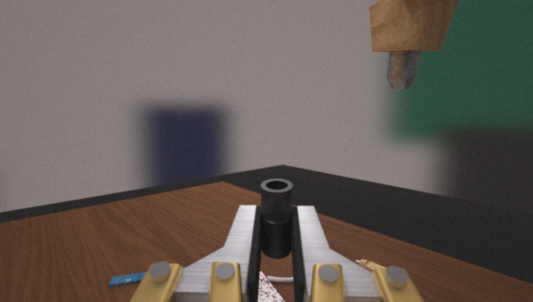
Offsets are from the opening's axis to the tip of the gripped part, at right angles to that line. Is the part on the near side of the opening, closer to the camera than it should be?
Yes
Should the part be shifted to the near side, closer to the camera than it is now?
No
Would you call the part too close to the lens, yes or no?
Yes
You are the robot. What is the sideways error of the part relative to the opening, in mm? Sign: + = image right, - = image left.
+30.3 mm
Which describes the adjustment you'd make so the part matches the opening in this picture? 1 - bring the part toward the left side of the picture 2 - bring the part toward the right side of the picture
1
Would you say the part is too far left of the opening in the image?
No
